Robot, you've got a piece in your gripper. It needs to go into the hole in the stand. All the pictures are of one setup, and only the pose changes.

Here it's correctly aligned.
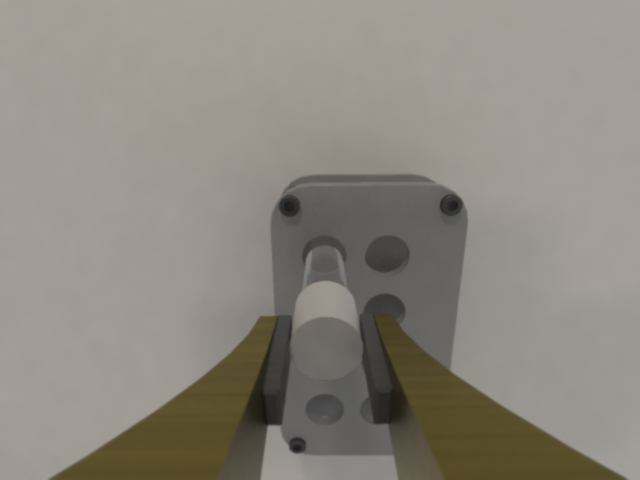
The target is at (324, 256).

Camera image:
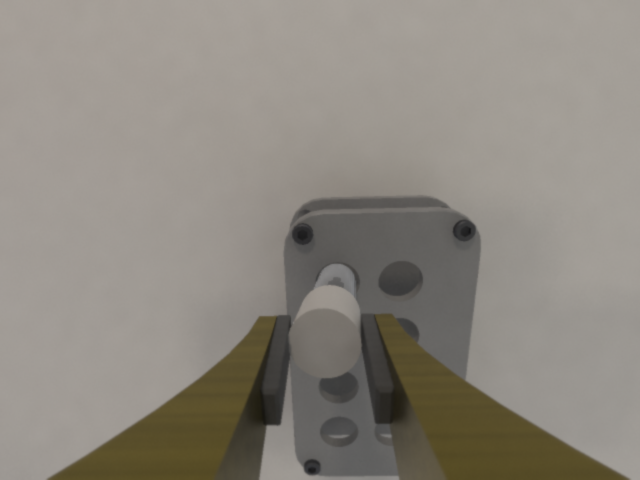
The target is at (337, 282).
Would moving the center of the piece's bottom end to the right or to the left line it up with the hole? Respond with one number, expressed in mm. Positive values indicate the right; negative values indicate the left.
0.2
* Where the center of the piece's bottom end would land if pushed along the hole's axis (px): (336, 277)
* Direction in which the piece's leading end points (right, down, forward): [0.10, -0.15, 0.98]

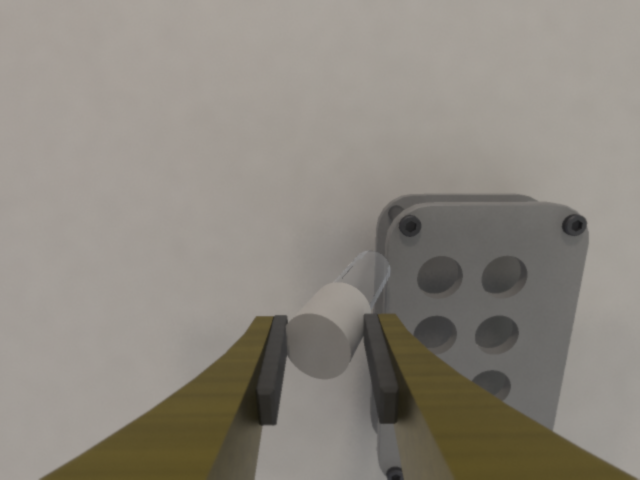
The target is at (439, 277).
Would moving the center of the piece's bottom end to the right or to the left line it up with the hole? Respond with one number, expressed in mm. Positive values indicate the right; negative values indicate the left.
18.9
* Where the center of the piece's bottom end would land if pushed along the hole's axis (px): (370, 264)
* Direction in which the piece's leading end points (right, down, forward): [0.36, -0.26, 0.89]

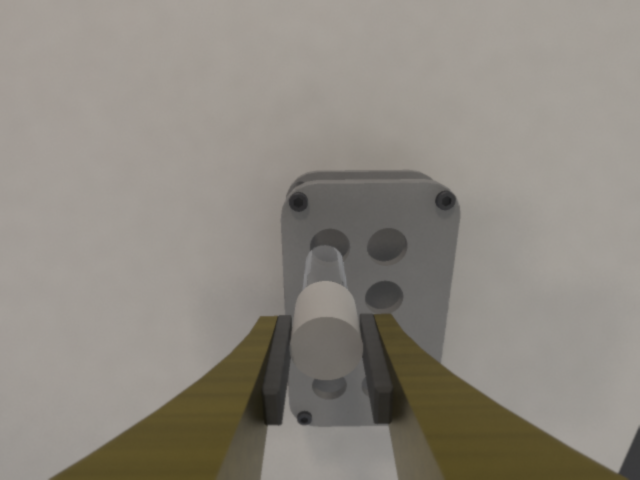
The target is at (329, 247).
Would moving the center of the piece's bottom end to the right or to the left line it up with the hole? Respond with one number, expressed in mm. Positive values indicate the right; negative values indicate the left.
1.9
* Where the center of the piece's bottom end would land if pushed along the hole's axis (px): (323, 244)
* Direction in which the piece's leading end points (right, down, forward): [0.00, -0.30, 0.95]

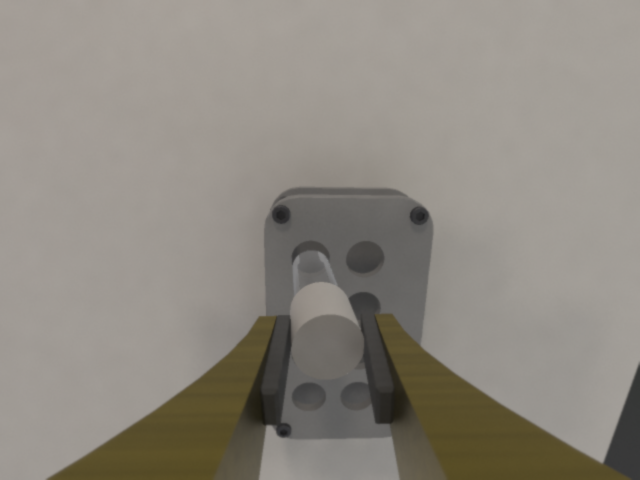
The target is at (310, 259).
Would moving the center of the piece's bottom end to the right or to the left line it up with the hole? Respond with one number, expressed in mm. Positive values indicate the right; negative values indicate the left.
0.0
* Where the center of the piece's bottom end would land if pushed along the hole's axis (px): (309, 247)
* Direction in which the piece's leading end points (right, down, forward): [-0.10, -0.26, 0.96]
